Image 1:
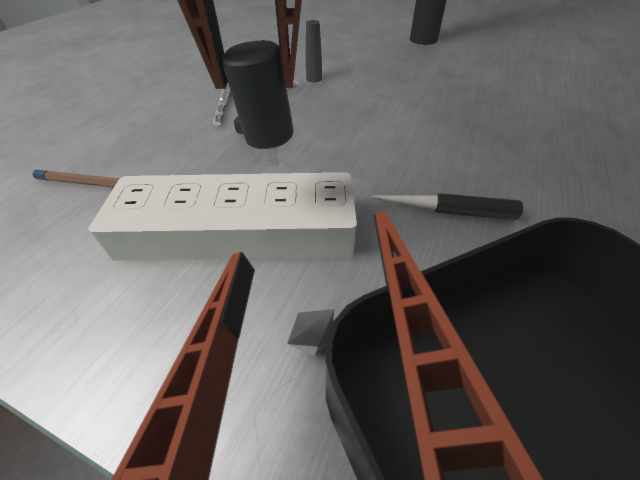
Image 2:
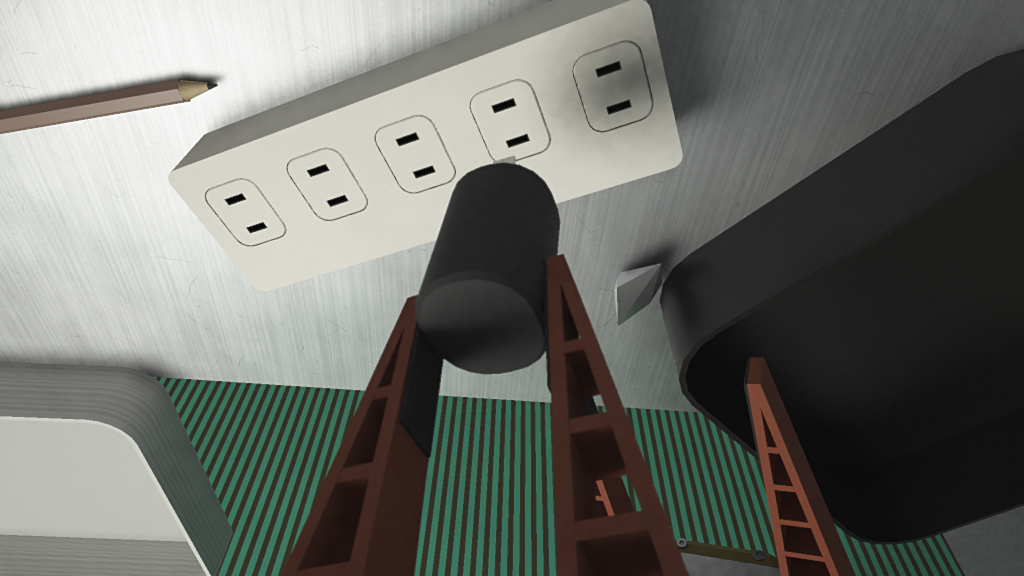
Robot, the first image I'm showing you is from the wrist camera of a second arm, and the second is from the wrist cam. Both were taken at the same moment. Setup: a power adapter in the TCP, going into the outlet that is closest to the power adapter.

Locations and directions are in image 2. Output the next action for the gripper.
Tilt the power adapter's tail end 5.0 degrees right, pivoting on its tip. Move the power adapter 1.2 mm left and 2.9 mm towards the camera. Then guide it straight in.
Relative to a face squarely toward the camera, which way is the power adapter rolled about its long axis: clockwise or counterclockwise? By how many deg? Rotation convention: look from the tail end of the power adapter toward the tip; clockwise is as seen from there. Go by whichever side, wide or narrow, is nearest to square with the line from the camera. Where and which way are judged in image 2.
counterclockwise, 30.5 degrees
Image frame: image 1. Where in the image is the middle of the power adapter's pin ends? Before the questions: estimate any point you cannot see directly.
(275, 159)
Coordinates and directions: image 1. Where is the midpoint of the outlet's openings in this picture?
(281, 193)
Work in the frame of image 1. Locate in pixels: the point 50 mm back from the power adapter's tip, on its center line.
(256, 75)
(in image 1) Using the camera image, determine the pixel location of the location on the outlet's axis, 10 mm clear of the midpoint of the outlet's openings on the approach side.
(279, 182)
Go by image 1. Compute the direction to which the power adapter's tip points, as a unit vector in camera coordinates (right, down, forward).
[0.10, 0.67, 0.73]
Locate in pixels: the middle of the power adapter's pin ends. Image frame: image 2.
(512, 178)
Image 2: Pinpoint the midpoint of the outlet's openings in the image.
(510, 123)
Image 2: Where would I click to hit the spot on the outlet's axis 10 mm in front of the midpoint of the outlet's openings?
(510, 137)
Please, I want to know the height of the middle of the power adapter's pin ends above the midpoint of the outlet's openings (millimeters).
29.9 mm
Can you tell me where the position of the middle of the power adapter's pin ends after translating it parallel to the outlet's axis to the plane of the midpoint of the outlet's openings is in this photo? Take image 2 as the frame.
(514, 132)
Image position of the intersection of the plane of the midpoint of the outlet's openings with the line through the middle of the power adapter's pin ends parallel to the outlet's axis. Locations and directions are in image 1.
(280, 197)
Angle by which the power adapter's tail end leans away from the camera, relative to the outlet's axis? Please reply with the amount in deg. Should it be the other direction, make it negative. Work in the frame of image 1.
+1.4
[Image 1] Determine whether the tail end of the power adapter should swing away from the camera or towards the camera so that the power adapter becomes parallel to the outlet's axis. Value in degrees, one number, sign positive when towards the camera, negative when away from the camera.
+1.4
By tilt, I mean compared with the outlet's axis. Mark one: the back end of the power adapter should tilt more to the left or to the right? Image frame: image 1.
right
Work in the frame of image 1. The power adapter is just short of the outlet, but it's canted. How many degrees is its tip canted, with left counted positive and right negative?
-5.1°
